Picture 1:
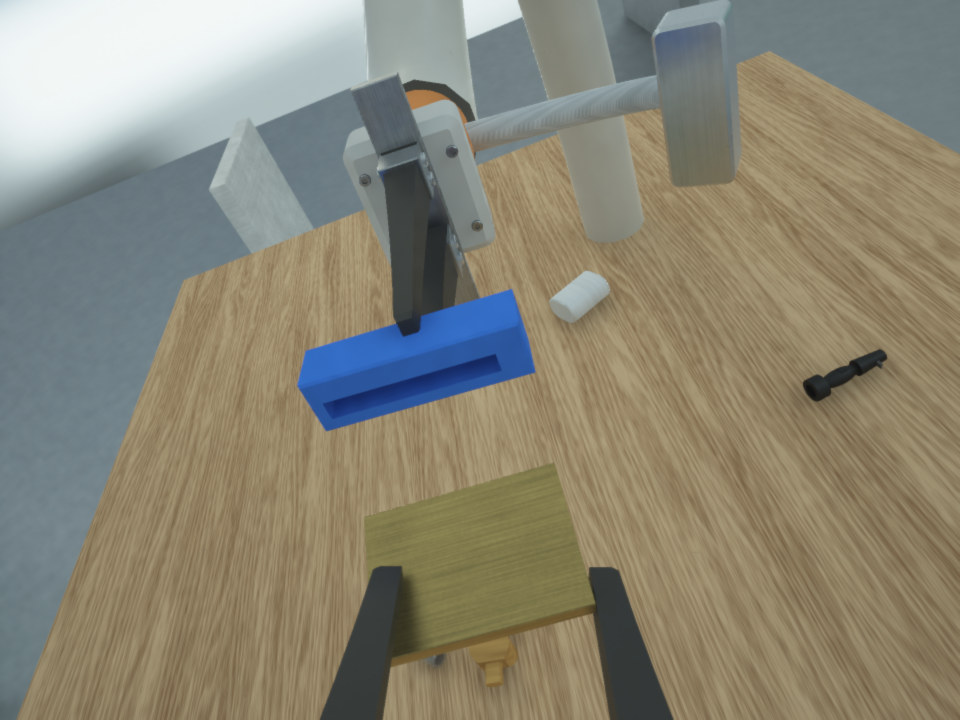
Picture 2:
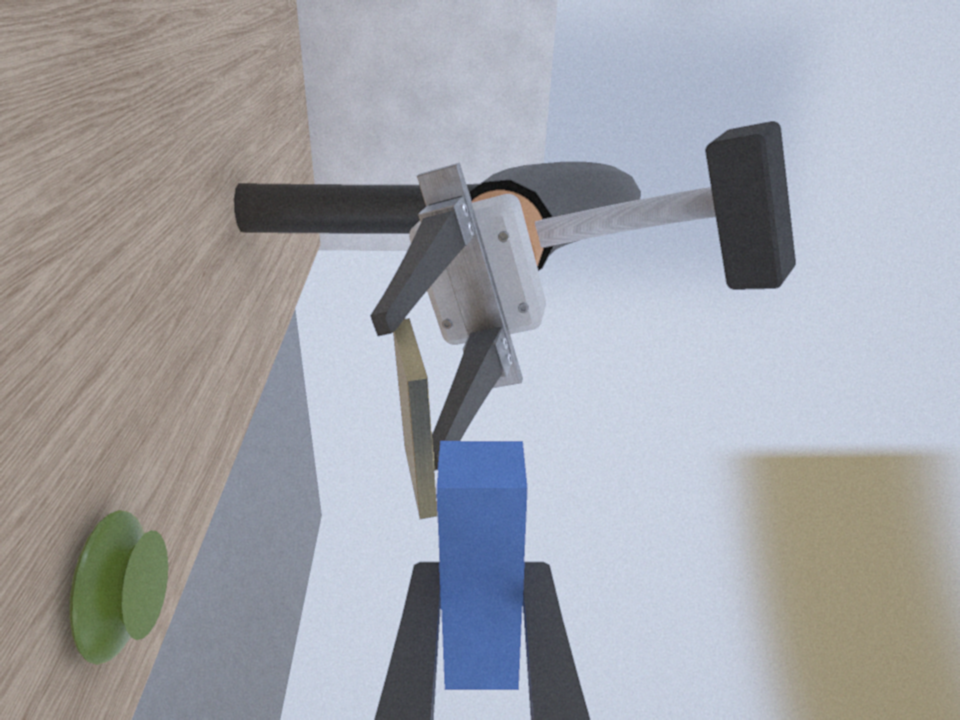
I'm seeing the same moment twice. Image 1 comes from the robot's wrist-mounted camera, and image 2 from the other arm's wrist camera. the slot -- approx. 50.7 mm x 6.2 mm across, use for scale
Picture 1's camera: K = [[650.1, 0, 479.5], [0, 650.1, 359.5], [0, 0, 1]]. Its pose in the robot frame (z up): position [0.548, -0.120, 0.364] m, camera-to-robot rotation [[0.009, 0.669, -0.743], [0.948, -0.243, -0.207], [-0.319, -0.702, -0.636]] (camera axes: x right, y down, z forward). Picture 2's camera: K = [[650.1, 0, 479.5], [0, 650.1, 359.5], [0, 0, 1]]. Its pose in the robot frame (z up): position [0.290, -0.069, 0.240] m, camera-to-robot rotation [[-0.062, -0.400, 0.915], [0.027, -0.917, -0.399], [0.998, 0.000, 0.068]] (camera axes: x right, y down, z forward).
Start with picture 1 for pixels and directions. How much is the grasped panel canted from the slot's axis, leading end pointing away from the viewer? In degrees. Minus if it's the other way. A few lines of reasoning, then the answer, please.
Leading end at x=460, y=494
30 mm back along its center line: x=481, y=612
If it were straight, that would be at x=467, y=600
The difference has a component of 15.6 px away from the viewer
At about 2.58 px/mm, that's 15.6 / 2.58 = 6.0 mm
Its rear end leans asin(6.0 / 30) = 12° that way, so its leading end points toward the viewer
Answer: -12
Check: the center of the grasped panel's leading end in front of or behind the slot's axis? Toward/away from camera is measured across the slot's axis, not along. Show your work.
Picture 1: leading end at x=460, y=494, slot at x=411, y=387
Picture 2: leading end at x=423, y=453, slot at x=475, y=551
Let g be the gap along the axis, d the offset away from picture 1's camera, and s the offset to the right in picture 1
s ≈ 12.5 mm
In picture 1 it looks 26.9 mm out along the axis: 0.64 g + 0.77 d - 0.04 s = 26.9
In picture 2 it looks 26.3 mm out along the axis: 0.7 g - 0.23 d + 0.67 s = 26.3
Solving: g = 29.3 mm, d = 11.2 mm
Answer: Behind
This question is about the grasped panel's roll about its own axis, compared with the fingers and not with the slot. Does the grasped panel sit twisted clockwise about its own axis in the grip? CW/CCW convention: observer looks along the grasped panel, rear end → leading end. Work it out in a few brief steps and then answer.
Across its leading end, its midline runs from x=367, y=521 to x=555, y=467
Square in the fingers, that would run from x=361, y=510 to x=556, y=478
So it's rolled about 13° anticlockwise
Answer: No
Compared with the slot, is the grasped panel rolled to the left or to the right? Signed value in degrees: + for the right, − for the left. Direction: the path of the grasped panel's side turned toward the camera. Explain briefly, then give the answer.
Across its leading end, its midline runs from x=367, y=521 to x=555, y=467
Matched to the slot, that would run from x=368, y=522 to x=555, y=466
So it's rolled about 1° to the right
Answer: +1
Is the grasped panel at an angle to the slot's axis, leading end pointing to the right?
No
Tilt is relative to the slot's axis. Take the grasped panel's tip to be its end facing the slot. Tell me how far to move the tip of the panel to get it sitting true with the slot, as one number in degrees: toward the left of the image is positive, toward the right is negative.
-6°
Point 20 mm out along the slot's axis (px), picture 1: x=410, y=437
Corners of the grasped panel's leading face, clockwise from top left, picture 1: x=363, y=516, x=554, y=461, x=557, y=472, x=371, y=525
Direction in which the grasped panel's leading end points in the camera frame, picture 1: [-0.17, -0.75, 0.64]
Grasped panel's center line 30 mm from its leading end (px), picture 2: x=409, y=395
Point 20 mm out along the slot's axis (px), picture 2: x=475, y=498
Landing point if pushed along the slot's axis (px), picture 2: x=414, y=526
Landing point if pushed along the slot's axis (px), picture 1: x=456, y=416
